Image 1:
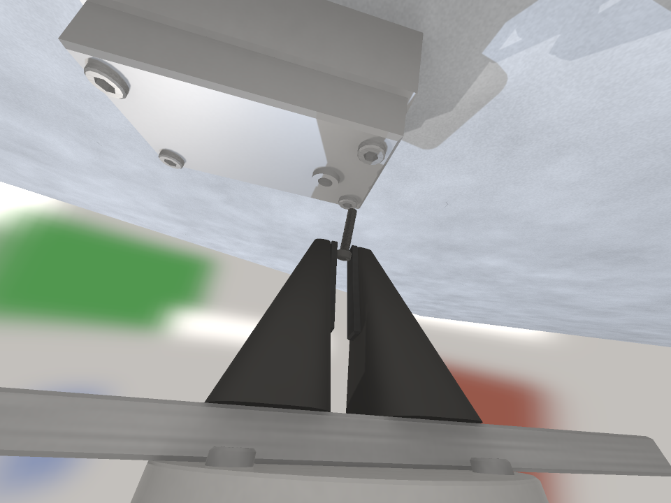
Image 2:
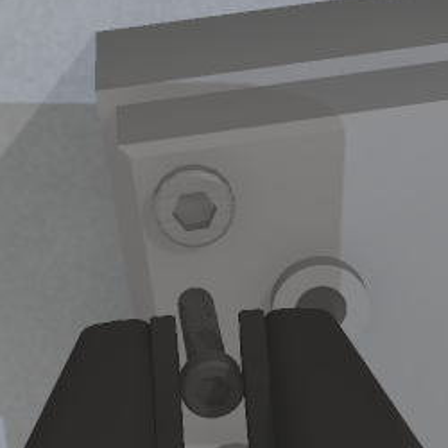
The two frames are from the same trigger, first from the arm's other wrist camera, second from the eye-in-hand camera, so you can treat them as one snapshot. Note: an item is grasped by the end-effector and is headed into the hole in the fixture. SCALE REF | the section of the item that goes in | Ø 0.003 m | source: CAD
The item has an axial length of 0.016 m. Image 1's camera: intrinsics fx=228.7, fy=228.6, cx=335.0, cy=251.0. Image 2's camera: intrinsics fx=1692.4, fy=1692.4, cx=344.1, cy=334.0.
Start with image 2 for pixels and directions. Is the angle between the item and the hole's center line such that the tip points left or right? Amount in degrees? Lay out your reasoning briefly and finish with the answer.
Tip at (195, 303)
10 mm back along its center line: (205, 354)
If it were straight, that would be at (201, 354)
The difference has a component of 3.8 px right
At about 13.16 px/mm, that's 3.8 / 13.16 = 0.3 mm
Its rear end leans asin(0.3 / 10) = 2° that way, so its tip points left
So: 2° left

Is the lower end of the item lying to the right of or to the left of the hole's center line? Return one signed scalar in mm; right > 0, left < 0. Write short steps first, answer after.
Tip at (195, 303), hole at (321, 310)
Gap along the axis ≈ 4.7 mm
Pushed straight in, it lands at (192, 281)
Its miss has a component of 119.7 px left
Scale that way ≈ 11.81 px/mm
Offset = 119.7 / 11.81 = 10.1 mm
So: -10.1

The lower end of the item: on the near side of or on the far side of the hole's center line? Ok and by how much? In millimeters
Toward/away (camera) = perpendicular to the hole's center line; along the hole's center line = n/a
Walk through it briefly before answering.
Image 2: tip at (195, 303), hole at (321, 310)
Image 1: tip at (352, 210), hole at (325, 182)
Let g be the gap along the axis, d the offset away from image 2's camera, and s the offset to the right in image 2
s ≈ -10.1 mm
In image 2 it looks -3.4 mm out along the axis: 0.41 g + 0.91 d + 0.08 s = -3.4
In image 1 it looks 6.3 mm out along the axis: 0.85 g - 0.53 d + 0.04 s = 6.3
Solving: g = 4.8 mm, d = -5.0 mm
So: 5.0 mm to the near side

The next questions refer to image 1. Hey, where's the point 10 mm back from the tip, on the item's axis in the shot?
(346, 239)

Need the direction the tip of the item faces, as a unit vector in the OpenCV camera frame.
[0.20, -0.94, 0.29]

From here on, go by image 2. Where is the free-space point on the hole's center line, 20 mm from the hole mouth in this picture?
(352, 416)

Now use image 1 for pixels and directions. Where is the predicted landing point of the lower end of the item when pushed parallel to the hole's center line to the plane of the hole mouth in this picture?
(354, 197)

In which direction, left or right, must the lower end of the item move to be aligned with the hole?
left

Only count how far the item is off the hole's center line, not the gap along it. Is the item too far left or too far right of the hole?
right
